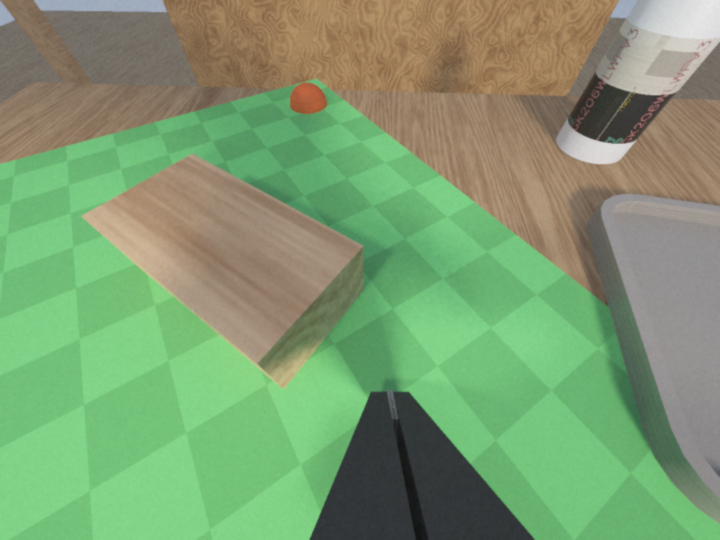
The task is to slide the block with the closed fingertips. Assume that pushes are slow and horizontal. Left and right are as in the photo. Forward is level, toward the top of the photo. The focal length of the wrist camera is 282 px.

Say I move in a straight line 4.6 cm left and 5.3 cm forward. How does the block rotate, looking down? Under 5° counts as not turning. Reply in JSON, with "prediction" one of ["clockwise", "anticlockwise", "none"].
{"prediction": "anticlockwise"}

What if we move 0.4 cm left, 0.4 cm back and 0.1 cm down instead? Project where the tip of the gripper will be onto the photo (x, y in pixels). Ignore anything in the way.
[378, 416]

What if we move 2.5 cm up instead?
[396, 386]
